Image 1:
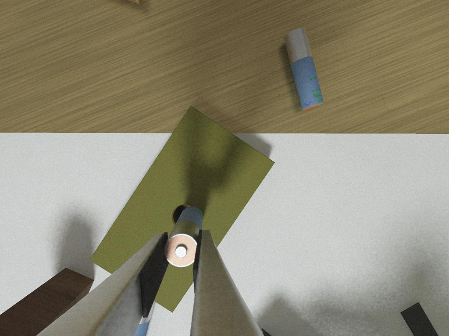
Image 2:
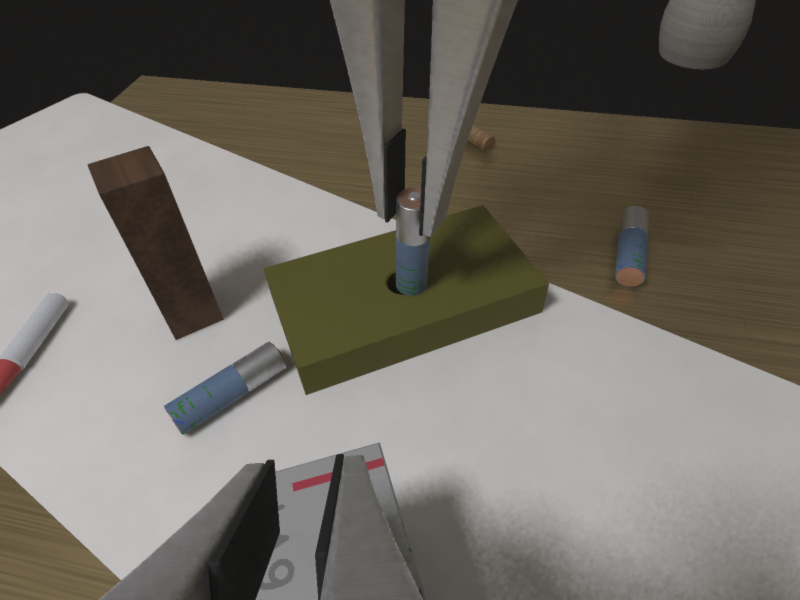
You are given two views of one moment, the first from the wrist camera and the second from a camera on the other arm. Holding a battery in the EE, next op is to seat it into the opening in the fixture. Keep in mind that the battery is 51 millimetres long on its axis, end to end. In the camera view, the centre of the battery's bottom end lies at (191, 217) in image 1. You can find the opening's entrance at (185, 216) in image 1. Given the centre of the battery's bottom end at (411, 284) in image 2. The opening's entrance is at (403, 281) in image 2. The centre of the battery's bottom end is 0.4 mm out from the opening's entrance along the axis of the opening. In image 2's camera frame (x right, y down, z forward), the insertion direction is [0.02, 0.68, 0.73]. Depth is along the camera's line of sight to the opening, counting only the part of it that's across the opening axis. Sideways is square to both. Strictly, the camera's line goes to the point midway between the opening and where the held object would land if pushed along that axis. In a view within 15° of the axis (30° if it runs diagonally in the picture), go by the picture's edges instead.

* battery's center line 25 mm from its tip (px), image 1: (187, 230)
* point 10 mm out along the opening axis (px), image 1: (182, 221)
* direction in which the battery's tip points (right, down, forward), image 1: [-0.05, -0.05, 1.00]
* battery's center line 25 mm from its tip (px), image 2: (412, 244)
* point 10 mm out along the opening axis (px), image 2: (403, 265)
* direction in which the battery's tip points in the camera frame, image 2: [-0.01, 0.66, 0.75]
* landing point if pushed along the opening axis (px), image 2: (411, 285)
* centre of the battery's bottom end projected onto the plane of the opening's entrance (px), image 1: (192, 217)
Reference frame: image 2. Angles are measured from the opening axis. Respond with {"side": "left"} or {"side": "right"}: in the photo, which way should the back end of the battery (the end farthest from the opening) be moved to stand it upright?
{"side": "left"}
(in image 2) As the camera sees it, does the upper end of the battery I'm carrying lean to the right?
Yes
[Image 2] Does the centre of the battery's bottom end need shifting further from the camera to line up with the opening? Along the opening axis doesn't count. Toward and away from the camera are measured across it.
yes
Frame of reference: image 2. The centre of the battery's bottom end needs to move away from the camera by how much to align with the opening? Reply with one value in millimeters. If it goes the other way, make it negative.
2.7
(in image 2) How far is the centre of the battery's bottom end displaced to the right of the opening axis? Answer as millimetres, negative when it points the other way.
3.6
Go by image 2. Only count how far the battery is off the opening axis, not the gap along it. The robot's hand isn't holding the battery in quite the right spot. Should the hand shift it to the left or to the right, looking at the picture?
It should shift it to the left.
